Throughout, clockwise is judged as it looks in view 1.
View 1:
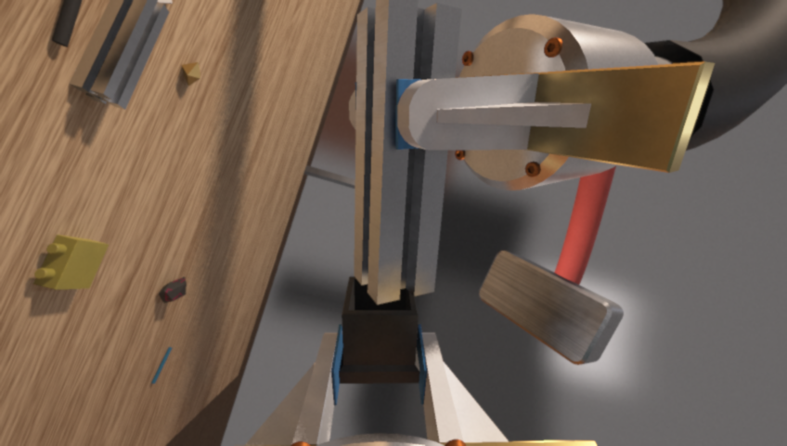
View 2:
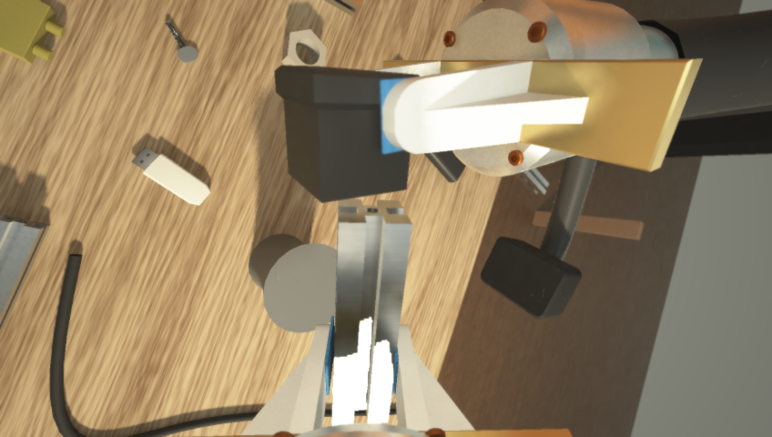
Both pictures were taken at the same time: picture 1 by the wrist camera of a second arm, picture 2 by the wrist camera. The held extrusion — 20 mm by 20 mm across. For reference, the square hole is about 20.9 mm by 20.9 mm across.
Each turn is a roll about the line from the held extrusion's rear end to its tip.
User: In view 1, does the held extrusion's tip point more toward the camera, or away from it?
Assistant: Away
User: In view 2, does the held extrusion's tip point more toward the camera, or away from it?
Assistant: Toward
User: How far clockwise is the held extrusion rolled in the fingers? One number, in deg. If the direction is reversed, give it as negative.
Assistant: 5
